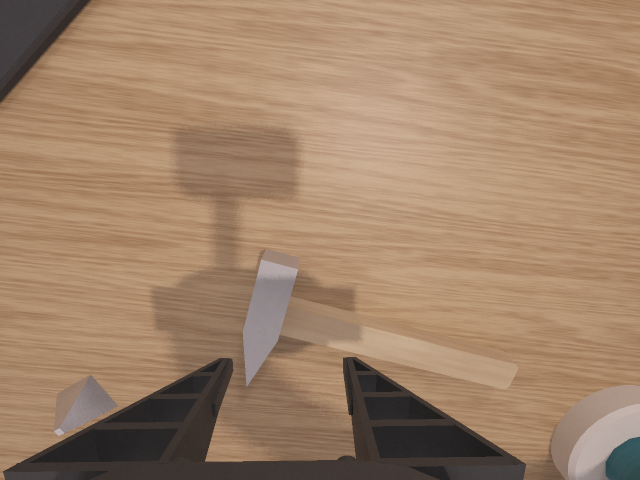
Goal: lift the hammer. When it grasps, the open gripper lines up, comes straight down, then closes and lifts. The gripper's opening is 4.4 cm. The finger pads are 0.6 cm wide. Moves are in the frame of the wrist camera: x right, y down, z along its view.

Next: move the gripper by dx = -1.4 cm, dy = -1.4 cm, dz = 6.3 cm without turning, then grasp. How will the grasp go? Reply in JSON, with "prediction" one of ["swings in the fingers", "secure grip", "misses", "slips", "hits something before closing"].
{"prediction": "secure grip"}

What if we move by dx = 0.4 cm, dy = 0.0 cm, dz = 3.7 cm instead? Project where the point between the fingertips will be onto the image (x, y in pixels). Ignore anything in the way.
(303, 337)

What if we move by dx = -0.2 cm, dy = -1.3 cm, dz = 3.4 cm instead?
(289, 313)
